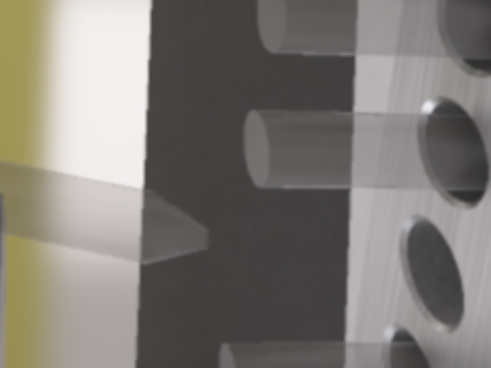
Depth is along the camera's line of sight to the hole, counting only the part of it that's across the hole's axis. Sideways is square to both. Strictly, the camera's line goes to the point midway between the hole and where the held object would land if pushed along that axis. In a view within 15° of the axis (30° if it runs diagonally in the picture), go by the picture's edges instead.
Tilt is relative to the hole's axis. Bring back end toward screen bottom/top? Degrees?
Toward screen bottom, 10°
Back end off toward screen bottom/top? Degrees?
Toward screen top, 10°
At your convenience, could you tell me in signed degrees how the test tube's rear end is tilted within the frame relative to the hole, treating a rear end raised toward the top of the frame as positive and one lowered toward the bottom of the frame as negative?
+10°
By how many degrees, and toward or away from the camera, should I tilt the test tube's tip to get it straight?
4 degrees, away from the camera.
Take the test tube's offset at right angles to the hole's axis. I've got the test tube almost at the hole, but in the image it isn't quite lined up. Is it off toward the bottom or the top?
top
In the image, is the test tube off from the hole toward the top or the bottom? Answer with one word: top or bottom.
top
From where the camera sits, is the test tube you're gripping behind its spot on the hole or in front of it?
Behind
